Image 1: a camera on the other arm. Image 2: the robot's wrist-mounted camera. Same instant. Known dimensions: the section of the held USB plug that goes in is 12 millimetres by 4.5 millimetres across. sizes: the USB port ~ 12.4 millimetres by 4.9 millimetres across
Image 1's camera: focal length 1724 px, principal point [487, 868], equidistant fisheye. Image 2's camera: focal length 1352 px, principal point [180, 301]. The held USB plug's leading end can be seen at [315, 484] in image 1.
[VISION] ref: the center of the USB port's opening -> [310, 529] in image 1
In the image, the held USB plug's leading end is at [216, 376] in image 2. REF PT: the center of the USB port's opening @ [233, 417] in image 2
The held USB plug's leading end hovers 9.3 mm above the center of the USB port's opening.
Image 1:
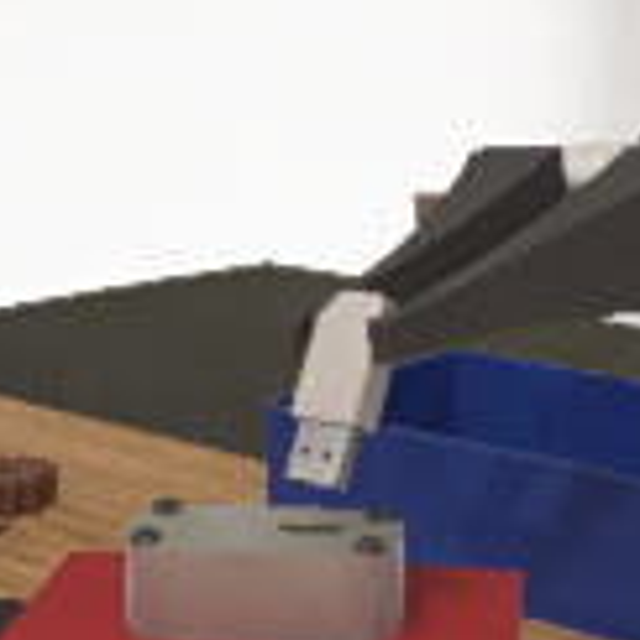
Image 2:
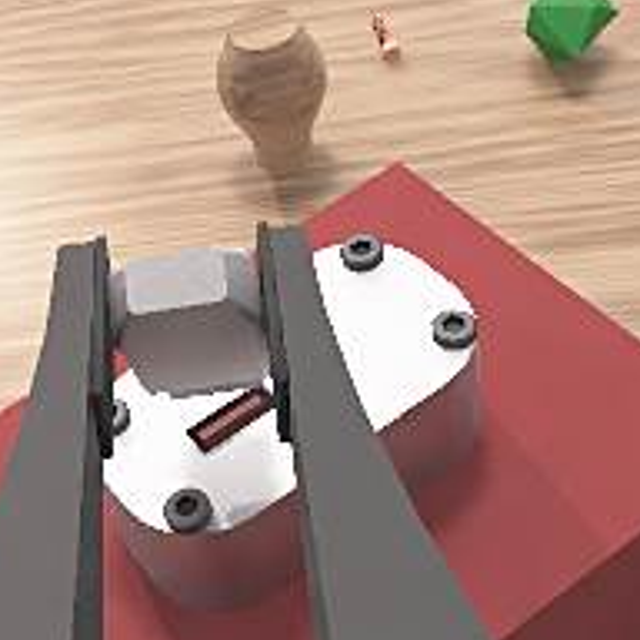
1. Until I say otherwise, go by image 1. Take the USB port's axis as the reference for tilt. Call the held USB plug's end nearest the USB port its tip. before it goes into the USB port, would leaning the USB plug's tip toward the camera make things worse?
yes
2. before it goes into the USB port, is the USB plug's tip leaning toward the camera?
yes
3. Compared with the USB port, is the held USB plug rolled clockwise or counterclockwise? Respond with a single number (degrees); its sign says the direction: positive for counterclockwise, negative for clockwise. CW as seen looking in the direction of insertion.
-30.8
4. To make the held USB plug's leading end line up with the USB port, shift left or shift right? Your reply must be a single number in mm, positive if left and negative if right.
0.9
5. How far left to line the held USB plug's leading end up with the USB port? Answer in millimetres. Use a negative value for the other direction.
0.9
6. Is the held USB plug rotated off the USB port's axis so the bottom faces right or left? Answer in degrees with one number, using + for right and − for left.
-14.4
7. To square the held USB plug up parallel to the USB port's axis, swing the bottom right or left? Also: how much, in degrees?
Right, 14.4°
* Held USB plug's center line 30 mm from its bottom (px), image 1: [356, 337]
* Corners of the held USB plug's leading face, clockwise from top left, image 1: [284, 476], [333, 486], [346, 491], [297, 481]
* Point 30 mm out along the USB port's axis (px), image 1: [312, 380]
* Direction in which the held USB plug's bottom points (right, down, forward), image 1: [-0.26, 0.96, 0.12]
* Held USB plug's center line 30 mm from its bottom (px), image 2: [185, 305]
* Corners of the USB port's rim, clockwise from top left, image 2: [184, 431], [260, 381], [282, 403], [205, 455]
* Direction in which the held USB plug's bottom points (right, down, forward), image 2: [0.13, 0.30, 0.95]
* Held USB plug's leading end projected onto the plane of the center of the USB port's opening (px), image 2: [228, 421]
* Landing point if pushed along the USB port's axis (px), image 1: [314, 529]
